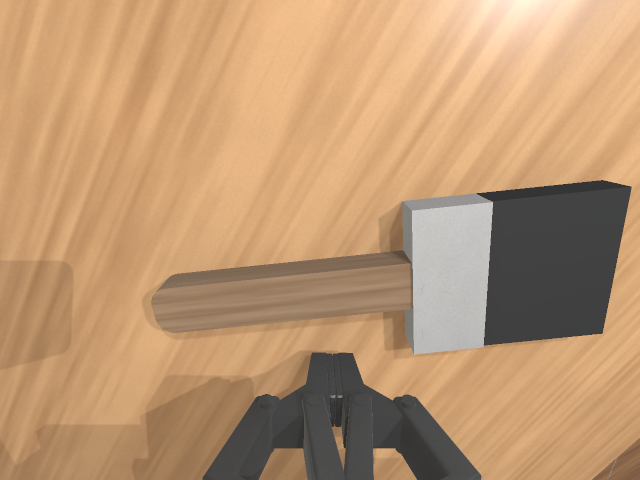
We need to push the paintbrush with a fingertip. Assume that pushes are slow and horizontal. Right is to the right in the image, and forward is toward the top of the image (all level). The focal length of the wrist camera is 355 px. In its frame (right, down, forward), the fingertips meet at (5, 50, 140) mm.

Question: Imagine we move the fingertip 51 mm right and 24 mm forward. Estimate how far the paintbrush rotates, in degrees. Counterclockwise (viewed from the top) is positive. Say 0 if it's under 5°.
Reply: 16

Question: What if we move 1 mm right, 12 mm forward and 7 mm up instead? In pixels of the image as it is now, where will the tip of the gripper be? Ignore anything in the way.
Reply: (334, 352)
